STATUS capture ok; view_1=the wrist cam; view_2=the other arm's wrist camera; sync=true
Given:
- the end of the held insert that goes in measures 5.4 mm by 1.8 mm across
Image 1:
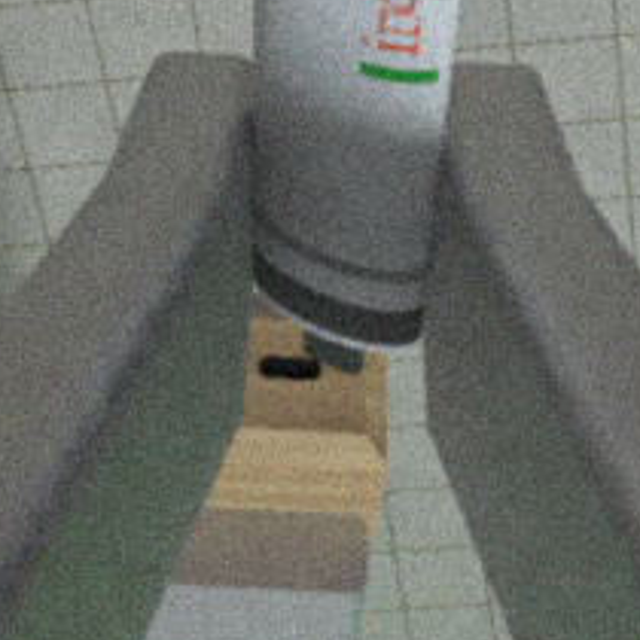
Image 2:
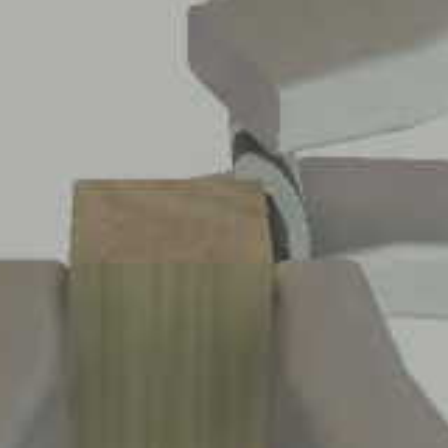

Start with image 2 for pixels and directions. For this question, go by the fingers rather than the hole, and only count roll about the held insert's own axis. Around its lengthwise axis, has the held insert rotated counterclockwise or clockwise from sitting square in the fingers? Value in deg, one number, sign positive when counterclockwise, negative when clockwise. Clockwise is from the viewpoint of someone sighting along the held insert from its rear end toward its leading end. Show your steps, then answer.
Across its leading end, its midline runs from [268, 256] to [284, 249]
Square in the fingers, that would run from [267, 253] to [285, 253]
So it's rolled about 25° clockwise
Answer: -25
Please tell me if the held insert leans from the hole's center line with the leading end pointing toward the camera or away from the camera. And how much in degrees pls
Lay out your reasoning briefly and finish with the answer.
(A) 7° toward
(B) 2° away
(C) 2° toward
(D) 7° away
Leading end at [276, 253]
20 mm back along its center line: [265, 159]
If it were straight, that would be at [265, 164]
The difference has a component of 5.7 px toward the camera
At about 8.12 px/mm, that's 5.7 / 8.12 = 0.7 mm
Its rear end leans asin(0.7 / 20) = 2° that way, so its leading end points away from the camera
Answer: B
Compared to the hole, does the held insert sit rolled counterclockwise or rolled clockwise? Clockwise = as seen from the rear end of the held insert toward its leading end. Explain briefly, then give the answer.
Across its leading end, its midline runs from [268, 256] to [284, 249]
Matched to the hole, that would run from [267, 253] to [285, 253]
So it's rolled about 25° clockwise
Answer: clockwise
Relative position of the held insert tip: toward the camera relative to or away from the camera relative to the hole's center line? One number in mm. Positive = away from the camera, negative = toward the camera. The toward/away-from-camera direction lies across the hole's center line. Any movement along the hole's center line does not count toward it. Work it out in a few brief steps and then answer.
Image 2: leading end at [276, 253], hole at [159, 345]
Image 1: leading end at [332, 357], hole at [289, 368]
Let g be the gap along the axis, d the offset away from image 2's camera, and s the offset to the right in image 2
s ≈ 11.8 mm
In image 2 it looks 9.1 mm out along the axis: 0.53 g - 0.85 d + 0.05 s = 9.1
In image 1 it looks 3.5 mm across the axis (right is positive): 1.0 d - 0.03 s = 3.5
Solving: g = 22.2 mm, d = 3.9 mm
Answer: 3.9
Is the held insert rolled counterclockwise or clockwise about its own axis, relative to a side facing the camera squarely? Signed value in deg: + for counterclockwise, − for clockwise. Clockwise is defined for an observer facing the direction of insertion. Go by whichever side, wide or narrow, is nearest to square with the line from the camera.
-17
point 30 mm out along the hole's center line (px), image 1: [307, 183]
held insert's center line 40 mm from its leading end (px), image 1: [350, 54]
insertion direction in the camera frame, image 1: [-0.06, 0.65, 0.76]
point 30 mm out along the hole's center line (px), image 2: [157, 192]
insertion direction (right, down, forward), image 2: [-0.01, 0.46, -0.89]
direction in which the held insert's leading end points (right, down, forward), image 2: [-0.01, 0.49, -0.87]
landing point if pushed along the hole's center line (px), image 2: [291, 372]
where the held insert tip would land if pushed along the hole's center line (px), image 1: [316, 485]
